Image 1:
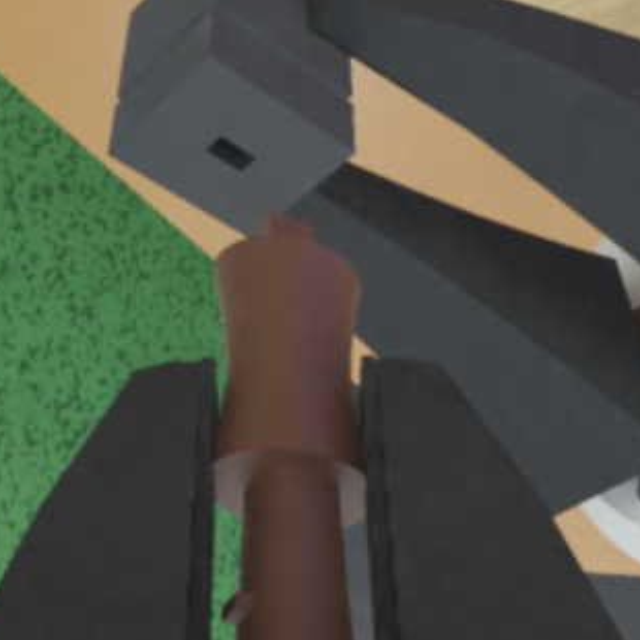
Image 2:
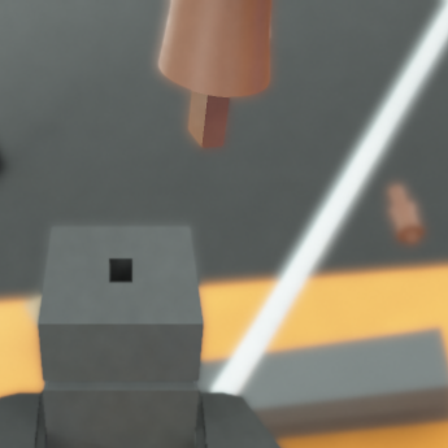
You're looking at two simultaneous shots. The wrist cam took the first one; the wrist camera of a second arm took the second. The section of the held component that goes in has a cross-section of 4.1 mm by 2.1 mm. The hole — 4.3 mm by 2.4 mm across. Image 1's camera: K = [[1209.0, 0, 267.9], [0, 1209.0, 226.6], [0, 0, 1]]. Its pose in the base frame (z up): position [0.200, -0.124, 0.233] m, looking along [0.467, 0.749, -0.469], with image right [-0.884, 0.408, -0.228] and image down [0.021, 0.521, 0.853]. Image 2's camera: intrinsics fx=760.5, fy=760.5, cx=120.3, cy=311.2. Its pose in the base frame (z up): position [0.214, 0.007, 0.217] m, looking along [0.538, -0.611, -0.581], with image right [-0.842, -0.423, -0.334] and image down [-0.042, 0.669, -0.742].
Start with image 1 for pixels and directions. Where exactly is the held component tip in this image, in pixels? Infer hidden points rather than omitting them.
(286, 225)
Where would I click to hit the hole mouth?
(231, 154)
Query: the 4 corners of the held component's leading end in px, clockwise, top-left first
(270, 209), (314, 224), (302, 241), (258, 225)
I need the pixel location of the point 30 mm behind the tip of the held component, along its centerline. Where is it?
(292, 543)
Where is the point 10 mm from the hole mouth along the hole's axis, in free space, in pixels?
(227, 230)
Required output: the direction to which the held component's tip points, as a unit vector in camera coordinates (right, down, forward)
[0.00, -0.69, 0.72]
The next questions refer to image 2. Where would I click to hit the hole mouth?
(120, 270)
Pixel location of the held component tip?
(205, 138)
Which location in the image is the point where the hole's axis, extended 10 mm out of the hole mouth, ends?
(120, 183)
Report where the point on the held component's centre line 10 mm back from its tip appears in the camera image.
(218, 25)
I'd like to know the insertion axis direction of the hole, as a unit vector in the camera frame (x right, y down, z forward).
[0.00, 0.79, 0.61]
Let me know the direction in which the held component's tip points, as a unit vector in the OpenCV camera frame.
[-0.04, 0.80, 0.60]
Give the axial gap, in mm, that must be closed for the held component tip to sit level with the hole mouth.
14.7 mm
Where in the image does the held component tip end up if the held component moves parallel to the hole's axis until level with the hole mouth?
(195, 272)
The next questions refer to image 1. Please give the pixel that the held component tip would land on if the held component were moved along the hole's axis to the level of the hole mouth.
(287, 110)
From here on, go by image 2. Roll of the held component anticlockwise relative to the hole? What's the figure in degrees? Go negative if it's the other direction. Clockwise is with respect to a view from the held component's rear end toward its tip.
14.5
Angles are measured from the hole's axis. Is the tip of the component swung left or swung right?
It's swung left.
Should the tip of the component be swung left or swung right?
It should be swung right.
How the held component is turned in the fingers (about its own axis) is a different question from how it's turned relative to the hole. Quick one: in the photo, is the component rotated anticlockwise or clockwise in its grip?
It's rotated clockwise in its grip.
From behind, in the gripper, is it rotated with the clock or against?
with
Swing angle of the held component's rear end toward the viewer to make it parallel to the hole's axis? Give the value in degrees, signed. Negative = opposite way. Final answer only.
0.8
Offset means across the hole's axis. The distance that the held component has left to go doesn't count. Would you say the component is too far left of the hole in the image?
No
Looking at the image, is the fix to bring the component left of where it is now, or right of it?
The fix is to bring it left.
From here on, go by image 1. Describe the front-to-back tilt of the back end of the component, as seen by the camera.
Leaning toward the camera
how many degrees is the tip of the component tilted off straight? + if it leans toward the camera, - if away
-2.2°
